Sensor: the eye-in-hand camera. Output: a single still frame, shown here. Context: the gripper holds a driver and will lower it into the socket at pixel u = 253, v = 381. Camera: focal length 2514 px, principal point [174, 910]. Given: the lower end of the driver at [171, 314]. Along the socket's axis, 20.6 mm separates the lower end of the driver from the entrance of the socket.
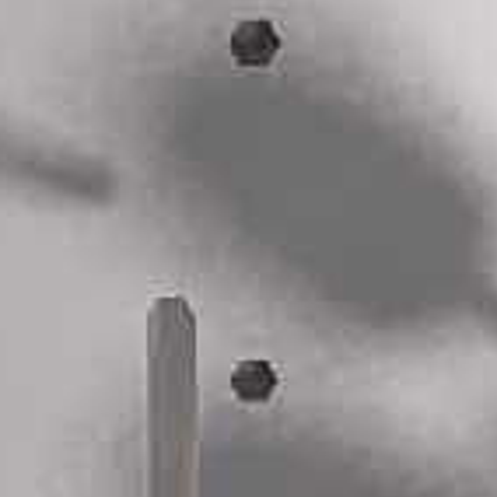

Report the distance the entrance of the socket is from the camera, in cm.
25.3 cm

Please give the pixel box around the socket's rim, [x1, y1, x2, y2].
[230, 361, 276, 401]

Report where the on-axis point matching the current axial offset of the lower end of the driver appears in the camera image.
[262, 470]

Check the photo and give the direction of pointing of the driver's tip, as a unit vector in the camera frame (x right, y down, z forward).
[-0.01, -0.65, 0.76]

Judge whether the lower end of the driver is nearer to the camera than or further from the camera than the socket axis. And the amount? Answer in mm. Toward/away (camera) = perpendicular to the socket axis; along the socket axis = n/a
Nearer, 16 mm

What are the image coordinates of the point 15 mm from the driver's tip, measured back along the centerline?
[171, 399]

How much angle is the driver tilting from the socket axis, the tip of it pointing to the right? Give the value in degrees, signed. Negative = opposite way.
+0.8

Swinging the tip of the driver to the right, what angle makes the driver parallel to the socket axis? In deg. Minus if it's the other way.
-0.8

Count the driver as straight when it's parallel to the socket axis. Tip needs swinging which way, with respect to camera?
Away from the camera.

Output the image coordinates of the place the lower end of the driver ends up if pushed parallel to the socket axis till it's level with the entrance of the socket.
[168, 233]

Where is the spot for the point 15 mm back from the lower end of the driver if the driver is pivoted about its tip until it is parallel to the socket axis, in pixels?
[173, 381]
